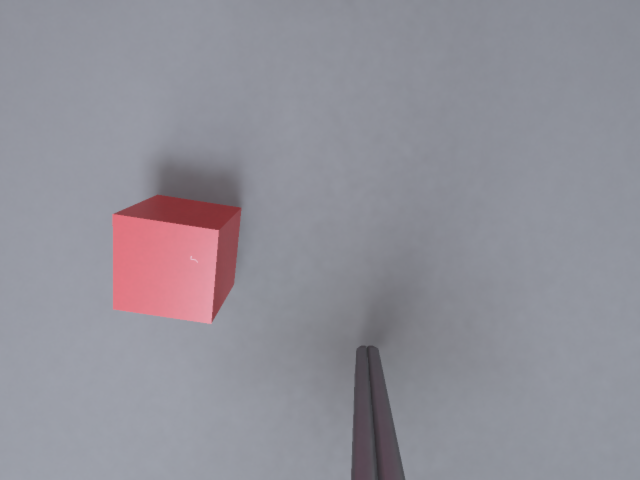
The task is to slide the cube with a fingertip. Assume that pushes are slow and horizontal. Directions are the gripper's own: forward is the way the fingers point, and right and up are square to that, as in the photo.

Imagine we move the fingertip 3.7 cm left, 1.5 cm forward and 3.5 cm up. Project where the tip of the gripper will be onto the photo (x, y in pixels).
(222, 224)

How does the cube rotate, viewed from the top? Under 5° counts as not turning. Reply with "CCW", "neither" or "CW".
CCW
